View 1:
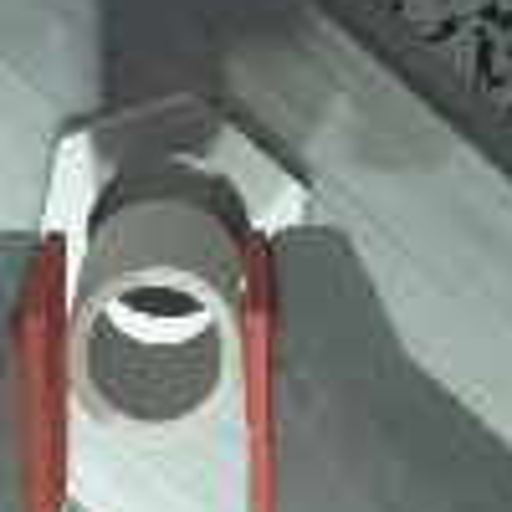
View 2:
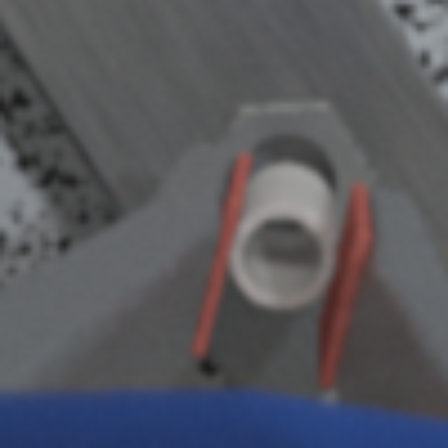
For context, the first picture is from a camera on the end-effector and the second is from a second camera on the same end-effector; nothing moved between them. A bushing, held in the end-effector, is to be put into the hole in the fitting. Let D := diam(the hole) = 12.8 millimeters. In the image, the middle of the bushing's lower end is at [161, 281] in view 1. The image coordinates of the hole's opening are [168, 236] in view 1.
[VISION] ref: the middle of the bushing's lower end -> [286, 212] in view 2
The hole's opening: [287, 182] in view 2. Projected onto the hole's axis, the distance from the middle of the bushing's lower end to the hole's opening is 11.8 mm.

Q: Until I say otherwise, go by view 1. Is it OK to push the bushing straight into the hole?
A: Yes. It's lined up and straight, so slide it straight in.
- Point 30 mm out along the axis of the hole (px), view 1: [157, 370]
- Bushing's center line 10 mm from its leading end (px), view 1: [157, 327]
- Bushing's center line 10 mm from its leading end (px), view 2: [283, 240]
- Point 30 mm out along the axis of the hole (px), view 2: [279, 264]
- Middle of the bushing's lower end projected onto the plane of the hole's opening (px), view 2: [288, 183]
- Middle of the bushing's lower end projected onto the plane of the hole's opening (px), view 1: [165, 234]
